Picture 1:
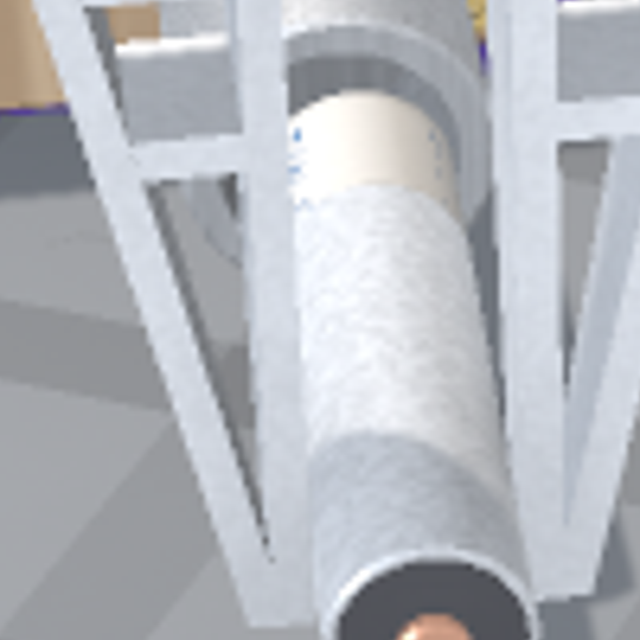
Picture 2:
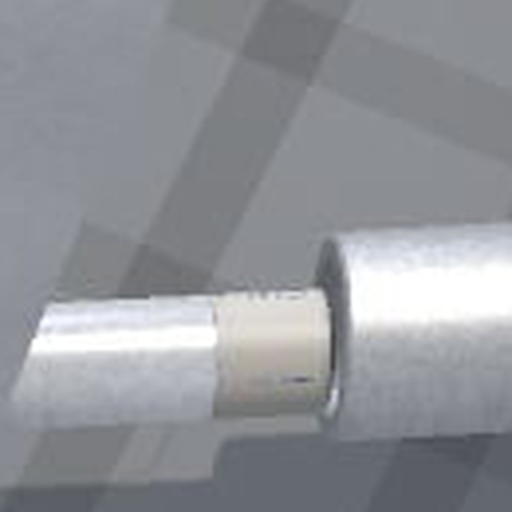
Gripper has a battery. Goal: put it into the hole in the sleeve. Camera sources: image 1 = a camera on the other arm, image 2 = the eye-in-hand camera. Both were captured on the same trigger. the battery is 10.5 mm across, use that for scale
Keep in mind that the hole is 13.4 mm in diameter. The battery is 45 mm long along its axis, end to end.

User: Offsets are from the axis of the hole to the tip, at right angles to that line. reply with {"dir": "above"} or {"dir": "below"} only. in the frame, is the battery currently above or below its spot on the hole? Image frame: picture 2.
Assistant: {"dir": "below"}
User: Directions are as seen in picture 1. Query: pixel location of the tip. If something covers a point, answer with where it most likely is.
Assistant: (357, 171)
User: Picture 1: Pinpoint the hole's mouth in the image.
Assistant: (339, 160)
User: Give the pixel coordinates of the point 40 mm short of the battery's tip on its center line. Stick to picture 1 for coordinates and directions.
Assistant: (424, 593)
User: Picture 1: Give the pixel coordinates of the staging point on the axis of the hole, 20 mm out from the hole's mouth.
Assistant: (374, 355)
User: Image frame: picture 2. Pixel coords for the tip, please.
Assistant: (324, 352)
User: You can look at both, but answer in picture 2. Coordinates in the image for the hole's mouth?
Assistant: (327, 339)
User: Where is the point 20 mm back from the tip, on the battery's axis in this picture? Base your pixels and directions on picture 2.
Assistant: (95, 363)
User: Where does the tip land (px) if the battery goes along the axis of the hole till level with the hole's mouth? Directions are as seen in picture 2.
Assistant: (327, 352)
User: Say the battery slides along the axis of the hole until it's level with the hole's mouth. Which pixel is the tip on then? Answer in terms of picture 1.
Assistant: (356, 169)
